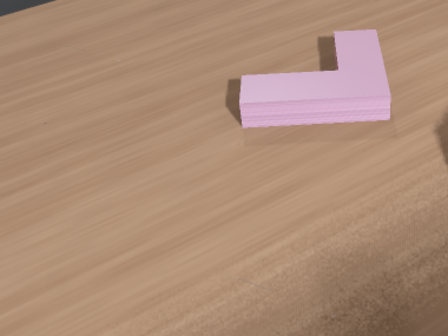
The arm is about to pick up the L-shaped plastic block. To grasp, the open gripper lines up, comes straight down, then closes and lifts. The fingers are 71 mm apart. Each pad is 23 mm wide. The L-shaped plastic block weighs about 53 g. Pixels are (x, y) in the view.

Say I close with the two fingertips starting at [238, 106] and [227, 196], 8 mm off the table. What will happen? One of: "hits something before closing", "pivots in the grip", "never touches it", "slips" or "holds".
hits something before closing
